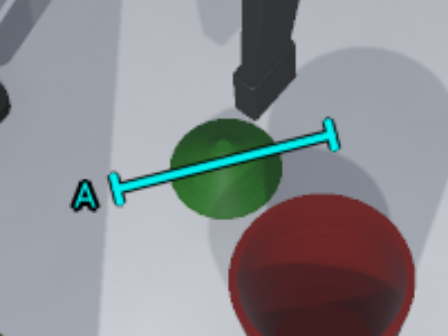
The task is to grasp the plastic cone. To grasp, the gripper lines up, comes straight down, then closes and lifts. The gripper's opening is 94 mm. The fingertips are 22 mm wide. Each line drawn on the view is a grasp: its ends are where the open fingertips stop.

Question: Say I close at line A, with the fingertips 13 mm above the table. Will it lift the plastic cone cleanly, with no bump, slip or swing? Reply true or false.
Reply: false
